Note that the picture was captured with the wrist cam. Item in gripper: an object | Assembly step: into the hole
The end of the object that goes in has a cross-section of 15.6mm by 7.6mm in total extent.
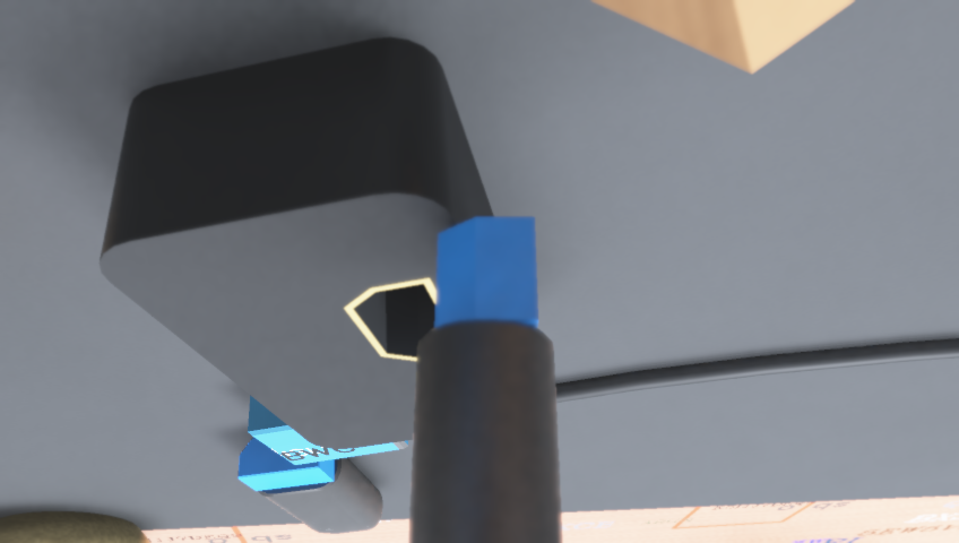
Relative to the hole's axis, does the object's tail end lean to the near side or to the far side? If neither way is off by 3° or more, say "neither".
neither
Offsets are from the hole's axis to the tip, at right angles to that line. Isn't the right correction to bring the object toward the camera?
No
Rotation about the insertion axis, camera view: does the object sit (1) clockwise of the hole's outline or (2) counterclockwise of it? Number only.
1
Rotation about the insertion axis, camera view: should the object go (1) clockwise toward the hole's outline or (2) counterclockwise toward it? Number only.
2
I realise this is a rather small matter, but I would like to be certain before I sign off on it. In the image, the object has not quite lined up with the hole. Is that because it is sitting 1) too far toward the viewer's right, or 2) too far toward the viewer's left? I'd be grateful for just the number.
1
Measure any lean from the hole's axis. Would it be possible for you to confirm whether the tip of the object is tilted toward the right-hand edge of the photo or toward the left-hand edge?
It is tilted toward the right-hand edge.
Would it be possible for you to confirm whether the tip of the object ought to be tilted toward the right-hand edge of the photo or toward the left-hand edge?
It ought to be tilted toward the left-hand edge.
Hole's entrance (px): [407, 326]
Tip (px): [485, 265]
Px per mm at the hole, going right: 9.7
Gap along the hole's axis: 2.8 mm
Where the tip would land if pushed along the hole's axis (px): [483, 238]
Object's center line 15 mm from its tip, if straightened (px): [501, 433]
